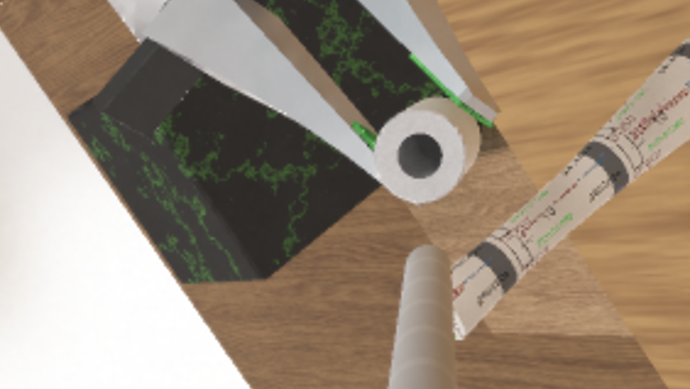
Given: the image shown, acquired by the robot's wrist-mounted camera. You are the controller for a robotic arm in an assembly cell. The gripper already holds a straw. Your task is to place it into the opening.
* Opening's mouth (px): (419, 155)
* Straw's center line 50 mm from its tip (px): (425, 322)
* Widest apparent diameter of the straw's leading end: 47 px
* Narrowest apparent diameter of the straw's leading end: 45 px
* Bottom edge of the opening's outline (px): (419, 178)
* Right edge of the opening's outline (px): (442, 156)
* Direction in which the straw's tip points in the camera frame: [-0.05, 0.06, 1.00]
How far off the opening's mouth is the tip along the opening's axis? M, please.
Hard to tell when looking along the axis: probably 0.0100 to 0.0410 m. A side view would help.
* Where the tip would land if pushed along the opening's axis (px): (445, 241)
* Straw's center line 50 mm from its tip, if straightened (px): (385, 332)
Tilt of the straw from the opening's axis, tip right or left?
Left
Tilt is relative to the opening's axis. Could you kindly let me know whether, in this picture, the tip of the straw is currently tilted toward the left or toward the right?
The tip is tilted toward the left.
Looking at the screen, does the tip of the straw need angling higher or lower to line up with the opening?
Higher
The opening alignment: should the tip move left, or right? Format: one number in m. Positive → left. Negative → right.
0.0050
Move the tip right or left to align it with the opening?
Left
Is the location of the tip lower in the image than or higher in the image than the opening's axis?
Lower
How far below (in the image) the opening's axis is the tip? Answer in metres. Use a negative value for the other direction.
0.0161
